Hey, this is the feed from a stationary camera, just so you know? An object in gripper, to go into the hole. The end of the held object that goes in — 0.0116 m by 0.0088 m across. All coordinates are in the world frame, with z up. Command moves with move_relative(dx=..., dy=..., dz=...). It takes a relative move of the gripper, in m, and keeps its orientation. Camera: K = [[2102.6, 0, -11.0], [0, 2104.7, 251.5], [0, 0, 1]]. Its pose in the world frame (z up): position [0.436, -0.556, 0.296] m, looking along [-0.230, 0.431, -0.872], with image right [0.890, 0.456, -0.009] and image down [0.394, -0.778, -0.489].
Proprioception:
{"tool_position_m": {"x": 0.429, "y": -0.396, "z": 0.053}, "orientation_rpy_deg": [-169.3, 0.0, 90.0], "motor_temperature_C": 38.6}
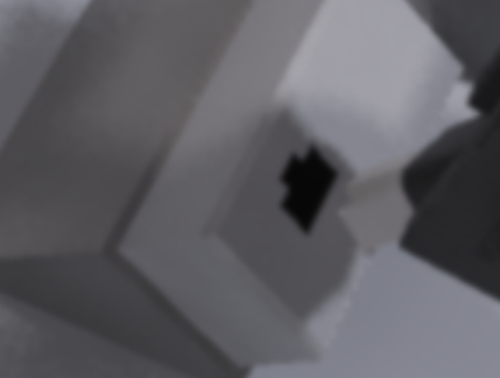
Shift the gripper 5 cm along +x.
move_relative(dx=0.050, dy=0.000, dz=0.000)
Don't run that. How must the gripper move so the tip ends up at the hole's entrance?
move_relative(dx=-0.010, dy=0.004, dz=-0.008)
